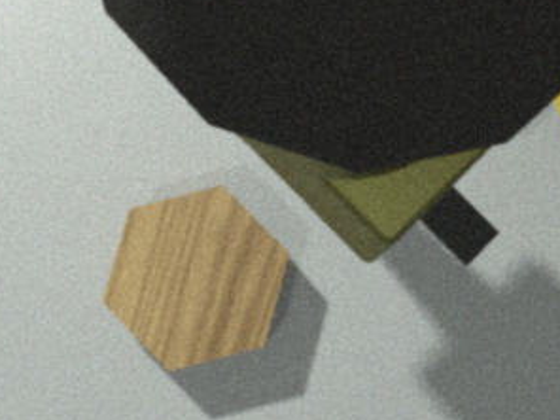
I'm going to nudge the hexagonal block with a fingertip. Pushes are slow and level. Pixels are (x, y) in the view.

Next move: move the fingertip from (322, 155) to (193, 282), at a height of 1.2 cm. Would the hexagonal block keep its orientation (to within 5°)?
Yes.
